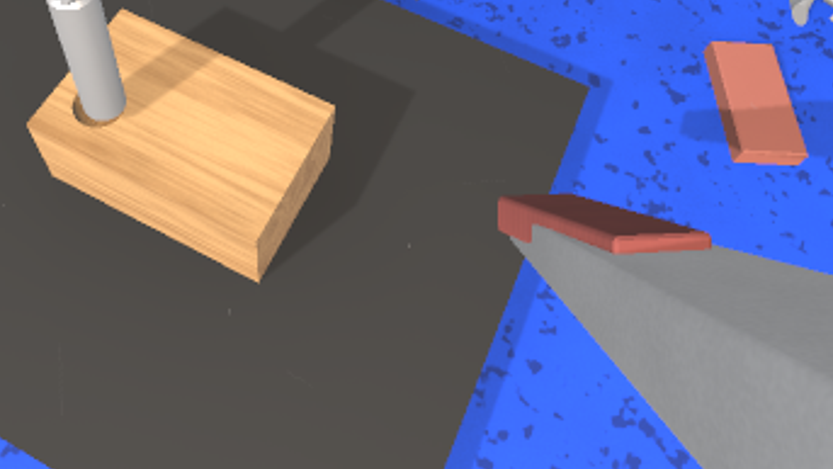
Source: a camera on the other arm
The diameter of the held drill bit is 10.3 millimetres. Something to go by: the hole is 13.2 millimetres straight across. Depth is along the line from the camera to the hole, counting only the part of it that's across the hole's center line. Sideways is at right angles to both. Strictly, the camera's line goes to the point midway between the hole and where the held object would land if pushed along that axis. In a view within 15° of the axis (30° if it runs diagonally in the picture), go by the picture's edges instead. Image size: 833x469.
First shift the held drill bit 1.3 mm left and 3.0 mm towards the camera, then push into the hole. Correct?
No. That move goes the wrong way. Tilt the held drill bit's top 2° towards the camera, pivoting on its lower end. Shift the held drill bit 1.3 mm left and 3.0 mm away from the camera. Then guide it straight in.

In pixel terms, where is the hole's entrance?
(99, 104)

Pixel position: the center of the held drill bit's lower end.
(105, 105)

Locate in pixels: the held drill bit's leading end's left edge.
(88, 110)

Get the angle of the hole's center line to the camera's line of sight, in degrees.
33°

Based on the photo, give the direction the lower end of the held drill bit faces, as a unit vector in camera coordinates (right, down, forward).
[-0.04, 0.59, 0.81]

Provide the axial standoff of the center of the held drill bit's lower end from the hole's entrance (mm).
3.5 mm

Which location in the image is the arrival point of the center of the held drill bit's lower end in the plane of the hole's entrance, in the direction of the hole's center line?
(107, 112)

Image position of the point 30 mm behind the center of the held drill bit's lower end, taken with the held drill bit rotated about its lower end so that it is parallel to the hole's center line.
(81, 32)
